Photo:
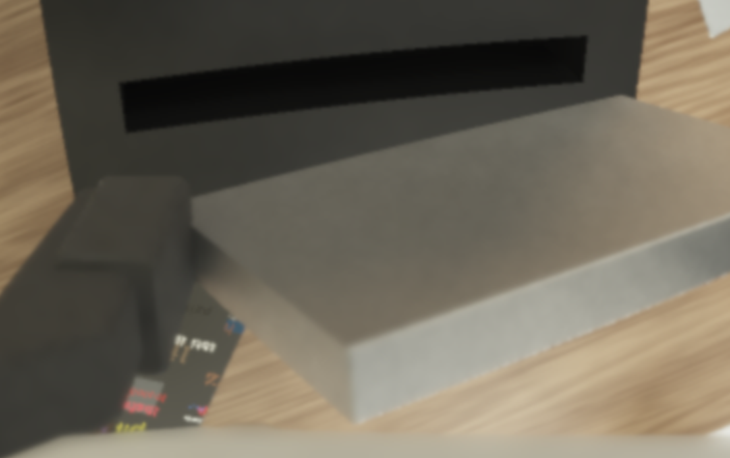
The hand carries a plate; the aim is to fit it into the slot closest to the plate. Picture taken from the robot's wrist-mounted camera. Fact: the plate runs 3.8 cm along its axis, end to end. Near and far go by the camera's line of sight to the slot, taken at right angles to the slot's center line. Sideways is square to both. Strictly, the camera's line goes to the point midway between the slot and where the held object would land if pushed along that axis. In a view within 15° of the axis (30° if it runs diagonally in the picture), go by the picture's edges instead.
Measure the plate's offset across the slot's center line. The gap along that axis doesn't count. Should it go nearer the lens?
Yes

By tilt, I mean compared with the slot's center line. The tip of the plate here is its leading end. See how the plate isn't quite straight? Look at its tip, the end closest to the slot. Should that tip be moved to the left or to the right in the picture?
Right

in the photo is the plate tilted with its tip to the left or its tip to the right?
left

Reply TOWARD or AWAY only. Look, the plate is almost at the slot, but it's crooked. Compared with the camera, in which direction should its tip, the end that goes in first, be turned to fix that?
TOWARD

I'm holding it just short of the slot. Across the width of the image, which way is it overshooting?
To the right.
